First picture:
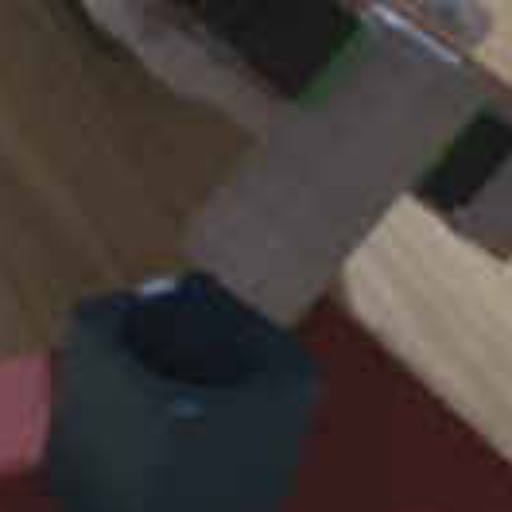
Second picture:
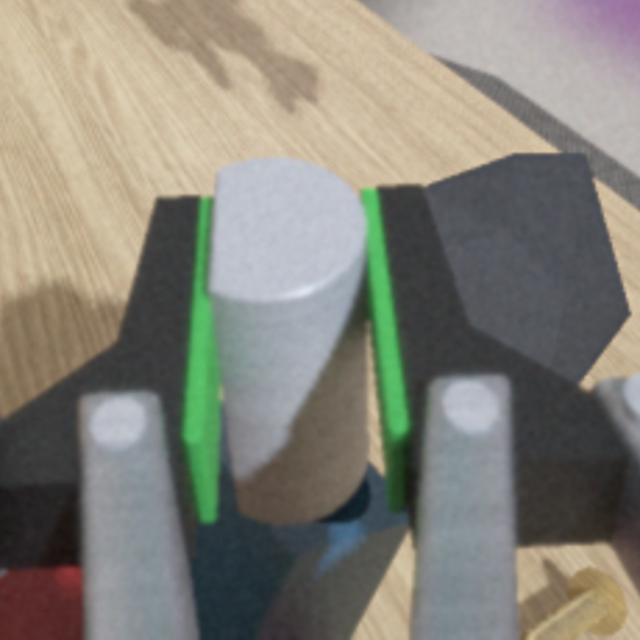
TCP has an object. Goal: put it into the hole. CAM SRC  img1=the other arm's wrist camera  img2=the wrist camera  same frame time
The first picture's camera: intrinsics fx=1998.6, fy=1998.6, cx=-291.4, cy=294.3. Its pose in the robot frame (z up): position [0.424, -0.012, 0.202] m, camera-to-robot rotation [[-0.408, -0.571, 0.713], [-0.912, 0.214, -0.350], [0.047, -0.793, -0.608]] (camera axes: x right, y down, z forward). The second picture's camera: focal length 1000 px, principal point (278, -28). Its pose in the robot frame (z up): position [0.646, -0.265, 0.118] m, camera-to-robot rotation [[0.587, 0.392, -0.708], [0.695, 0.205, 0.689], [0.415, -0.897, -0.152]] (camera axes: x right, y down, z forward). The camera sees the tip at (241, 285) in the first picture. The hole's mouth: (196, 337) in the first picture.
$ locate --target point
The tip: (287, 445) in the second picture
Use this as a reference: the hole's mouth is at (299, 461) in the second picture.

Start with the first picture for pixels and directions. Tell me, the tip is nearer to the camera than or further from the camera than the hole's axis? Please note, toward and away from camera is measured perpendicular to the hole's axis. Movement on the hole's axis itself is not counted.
further
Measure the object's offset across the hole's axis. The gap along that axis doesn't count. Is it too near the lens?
No
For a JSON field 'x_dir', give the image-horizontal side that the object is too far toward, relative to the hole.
right
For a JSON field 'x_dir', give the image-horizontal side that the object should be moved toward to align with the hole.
left
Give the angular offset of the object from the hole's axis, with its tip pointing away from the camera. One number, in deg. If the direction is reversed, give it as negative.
-26
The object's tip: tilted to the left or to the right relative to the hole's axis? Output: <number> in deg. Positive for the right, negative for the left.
-24
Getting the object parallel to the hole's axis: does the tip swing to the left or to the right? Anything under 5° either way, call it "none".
right
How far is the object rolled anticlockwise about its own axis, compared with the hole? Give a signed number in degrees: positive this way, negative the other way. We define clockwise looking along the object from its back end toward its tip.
-35
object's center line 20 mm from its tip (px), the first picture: (342, 164)
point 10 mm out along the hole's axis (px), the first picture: (211, 276)
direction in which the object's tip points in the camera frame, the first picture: [-0.56, 0.77, 0.30]
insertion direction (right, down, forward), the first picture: [-0.05, 0.79, 0.61]
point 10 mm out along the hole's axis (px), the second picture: (332, 397)
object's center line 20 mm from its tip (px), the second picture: (277, 336)
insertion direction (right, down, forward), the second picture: [-0.42, 0.90, 0.15]
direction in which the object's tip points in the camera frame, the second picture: [0.06, 0.85, 0.52]
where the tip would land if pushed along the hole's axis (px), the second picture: (269, 480)
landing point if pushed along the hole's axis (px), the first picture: (233, 317)
